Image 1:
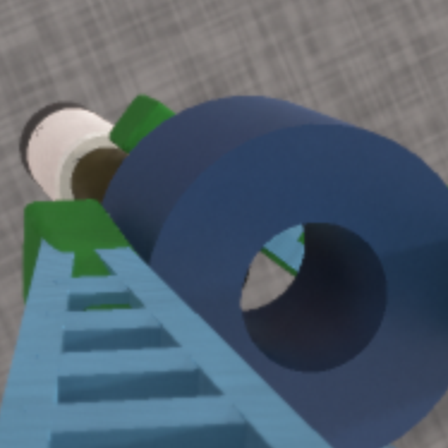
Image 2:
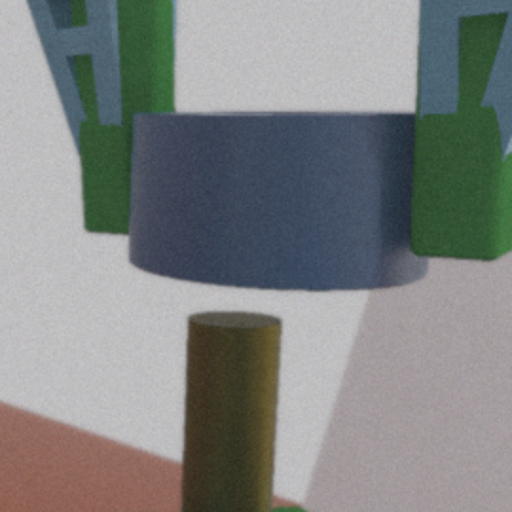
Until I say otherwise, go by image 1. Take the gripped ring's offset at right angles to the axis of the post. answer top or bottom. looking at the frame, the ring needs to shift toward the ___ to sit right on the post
bottom

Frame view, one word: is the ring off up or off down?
up

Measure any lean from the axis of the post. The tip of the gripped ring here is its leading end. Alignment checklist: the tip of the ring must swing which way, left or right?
right

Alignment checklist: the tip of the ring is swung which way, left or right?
left

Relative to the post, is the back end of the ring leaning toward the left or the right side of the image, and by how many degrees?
Toward the right side, 2.1 degrees

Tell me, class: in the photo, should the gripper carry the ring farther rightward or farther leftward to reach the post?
It should carry it farther leftward.

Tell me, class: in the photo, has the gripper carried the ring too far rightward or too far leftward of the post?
It has carried it too far rightward.

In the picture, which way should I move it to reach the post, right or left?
left
